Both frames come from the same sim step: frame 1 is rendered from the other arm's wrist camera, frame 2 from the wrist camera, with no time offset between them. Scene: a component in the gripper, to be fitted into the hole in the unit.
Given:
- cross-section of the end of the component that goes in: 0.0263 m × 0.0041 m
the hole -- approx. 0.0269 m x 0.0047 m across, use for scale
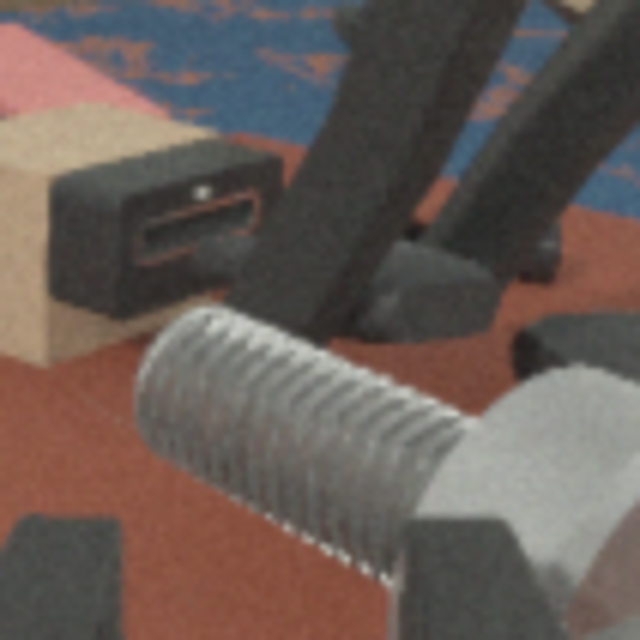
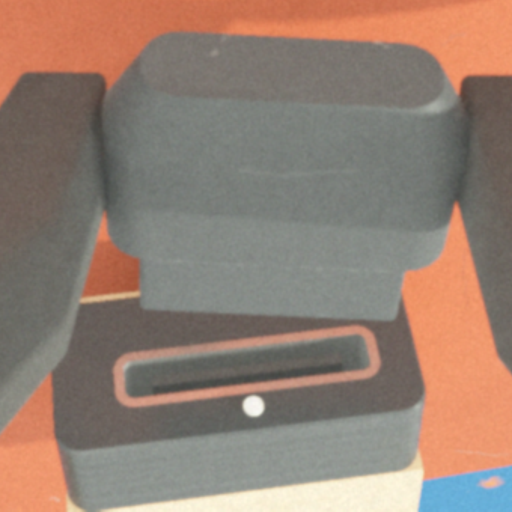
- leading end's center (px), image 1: [254, 249]
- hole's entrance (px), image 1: [199, 227]
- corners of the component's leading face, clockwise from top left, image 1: [196, 237], [312, 232], [307, 260], [191, 266]
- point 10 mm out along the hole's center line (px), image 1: [253, 243]
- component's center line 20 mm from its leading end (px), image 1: [365, 284]
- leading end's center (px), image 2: [268, 299]
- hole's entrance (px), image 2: [247, 365]
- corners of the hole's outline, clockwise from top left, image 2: [122, 362], [364, 332], [372, 369], [125, 399]
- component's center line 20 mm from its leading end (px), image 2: [281, 173]
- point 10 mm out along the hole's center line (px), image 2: [245, 313]
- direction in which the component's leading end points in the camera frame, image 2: [-0.05, 0.68, 0.73]
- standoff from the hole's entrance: 12 mm
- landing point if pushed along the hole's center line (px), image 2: [268, 363]
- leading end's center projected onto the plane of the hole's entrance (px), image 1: [189, 230]
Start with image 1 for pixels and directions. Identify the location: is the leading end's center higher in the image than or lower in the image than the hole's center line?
lower
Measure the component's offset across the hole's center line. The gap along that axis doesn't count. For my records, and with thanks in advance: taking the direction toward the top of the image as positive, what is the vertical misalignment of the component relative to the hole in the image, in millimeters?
-1 mm
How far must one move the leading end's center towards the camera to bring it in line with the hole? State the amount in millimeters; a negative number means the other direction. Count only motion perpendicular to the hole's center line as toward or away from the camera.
-2
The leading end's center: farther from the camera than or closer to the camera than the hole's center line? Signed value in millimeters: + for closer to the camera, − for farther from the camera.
2
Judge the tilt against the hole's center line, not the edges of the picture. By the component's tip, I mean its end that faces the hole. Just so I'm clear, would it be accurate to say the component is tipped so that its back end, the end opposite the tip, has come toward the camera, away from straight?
Yes
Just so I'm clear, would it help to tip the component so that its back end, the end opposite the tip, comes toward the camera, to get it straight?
No
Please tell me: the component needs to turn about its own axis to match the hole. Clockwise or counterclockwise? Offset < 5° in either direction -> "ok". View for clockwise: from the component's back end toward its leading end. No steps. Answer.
counterclockwise
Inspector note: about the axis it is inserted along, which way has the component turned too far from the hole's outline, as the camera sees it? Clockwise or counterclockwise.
clockwise
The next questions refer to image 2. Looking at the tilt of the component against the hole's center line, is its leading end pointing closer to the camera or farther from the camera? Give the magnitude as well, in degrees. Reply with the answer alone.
0.3° closer
